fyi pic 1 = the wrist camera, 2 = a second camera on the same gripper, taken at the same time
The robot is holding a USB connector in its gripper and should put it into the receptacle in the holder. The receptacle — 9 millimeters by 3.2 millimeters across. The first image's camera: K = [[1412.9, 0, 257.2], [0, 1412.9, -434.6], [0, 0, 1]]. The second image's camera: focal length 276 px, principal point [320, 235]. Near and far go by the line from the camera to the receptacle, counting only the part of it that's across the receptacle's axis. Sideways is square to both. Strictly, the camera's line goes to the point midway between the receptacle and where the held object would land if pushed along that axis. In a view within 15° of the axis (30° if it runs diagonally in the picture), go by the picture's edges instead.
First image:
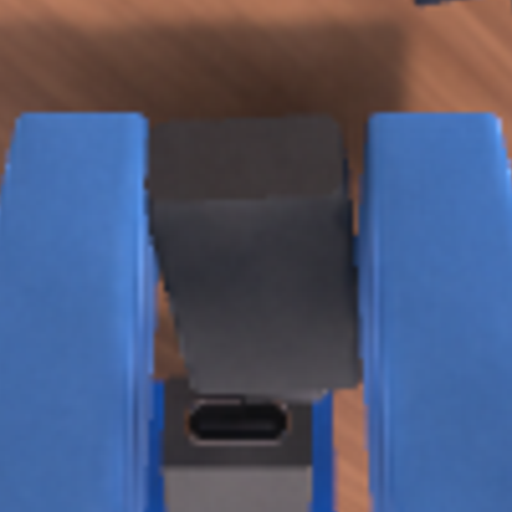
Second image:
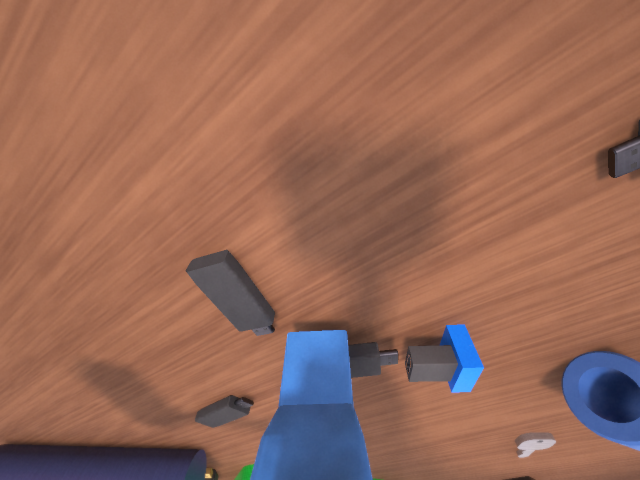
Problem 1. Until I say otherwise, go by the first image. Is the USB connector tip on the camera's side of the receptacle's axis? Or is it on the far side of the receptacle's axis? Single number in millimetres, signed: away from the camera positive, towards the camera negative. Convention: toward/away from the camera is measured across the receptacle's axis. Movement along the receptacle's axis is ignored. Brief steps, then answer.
The first image: tip at [282, 388], receptacle at [237, 421]
The second image: tip at [397, 356], receptacle at [408, 364]
Let g be the gap along the axis, d the offset away from the first image's camera, and s the offset to the right in the first image
s ≈ 4.0 mm
In the first image it looks 2.4 mm out along the axis: 0.39 g + 0.92 d - 0.03 s = 2.4
In the second image it looks 3.7 mm out along the axis: 0.98 g + 0.09 d - 0.18 s = 3.7
Solving: g = 4.4 mm, d = 0.9 mm
So: 0.9

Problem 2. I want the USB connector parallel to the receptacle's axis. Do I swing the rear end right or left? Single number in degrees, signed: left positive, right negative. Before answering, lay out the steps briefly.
Tip at [282, 388]
30 mm back along its center line: [254, 225]
If it were straight, that would be at [285, 205]
The difference has a component of 30.6 px left
At about 13.19 px/mm, that's 30.6 / 13.19 = 2.3 mm
Its rear end leans asin(2.3 / 30) = 4° that way, so its tip points right
So: -4

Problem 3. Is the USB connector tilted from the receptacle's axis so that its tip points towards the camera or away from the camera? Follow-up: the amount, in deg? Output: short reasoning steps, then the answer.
If it were straight, the USB connector would be seen about 24° from end-on
It's seen about 21° from end-on
Its rear end leans 24 - 21 = 3° towards the camera, so its tip points away from the camera
So: Away, 3°
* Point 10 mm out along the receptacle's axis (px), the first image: [236, 369]
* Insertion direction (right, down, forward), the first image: [0.00, 0.81, 0.59]
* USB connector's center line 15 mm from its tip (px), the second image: [358, 360]
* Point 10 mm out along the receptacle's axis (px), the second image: [382, 364]
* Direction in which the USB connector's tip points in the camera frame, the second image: [0.99, -0.14, -0.07]
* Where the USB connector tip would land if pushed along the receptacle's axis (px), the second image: [409, 356]
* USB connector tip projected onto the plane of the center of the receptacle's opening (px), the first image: [281, 411]

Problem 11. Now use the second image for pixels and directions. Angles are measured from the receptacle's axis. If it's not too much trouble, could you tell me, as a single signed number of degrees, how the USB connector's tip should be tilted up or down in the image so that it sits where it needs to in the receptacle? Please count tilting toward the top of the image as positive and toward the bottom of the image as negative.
-5°
